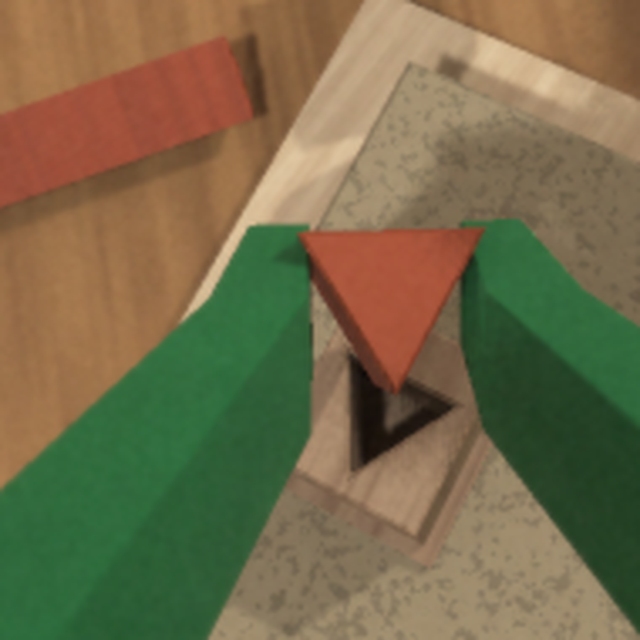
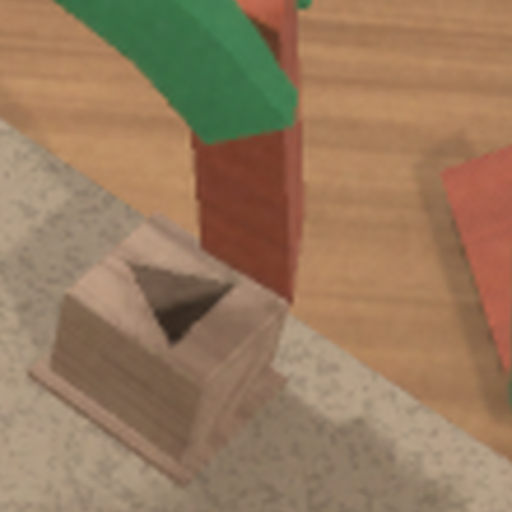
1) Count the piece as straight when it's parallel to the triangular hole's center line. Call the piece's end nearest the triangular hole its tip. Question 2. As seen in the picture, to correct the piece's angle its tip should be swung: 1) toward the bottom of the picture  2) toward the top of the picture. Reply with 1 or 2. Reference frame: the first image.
1
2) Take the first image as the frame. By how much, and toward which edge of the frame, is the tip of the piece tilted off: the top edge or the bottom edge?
12° toward the top edge
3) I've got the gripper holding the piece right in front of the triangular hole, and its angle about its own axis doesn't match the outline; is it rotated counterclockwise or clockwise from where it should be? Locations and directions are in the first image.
It's rotated 29° counterclockwise from where it should be.
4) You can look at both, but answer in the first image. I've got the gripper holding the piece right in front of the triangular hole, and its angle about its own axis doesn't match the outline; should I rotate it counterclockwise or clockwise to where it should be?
Rotate it 29° clockwise.
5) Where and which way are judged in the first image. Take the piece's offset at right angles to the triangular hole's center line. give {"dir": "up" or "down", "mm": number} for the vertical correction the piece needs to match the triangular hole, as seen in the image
{"dir": "down", "mm": 9.6}
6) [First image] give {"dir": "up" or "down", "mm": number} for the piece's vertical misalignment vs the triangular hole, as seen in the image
{"dir": "up", "mm": 9.6}
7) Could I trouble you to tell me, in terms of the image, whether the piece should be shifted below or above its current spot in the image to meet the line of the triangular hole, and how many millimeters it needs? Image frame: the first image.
Below, 9.6 mm
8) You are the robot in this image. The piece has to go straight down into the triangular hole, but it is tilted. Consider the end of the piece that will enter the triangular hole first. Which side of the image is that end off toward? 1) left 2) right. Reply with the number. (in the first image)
1
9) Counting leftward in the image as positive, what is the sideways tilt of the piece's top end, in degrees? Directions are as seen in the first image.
-7°
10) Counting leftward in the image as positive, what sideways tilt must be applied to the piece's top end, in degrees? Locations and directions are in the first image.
7°
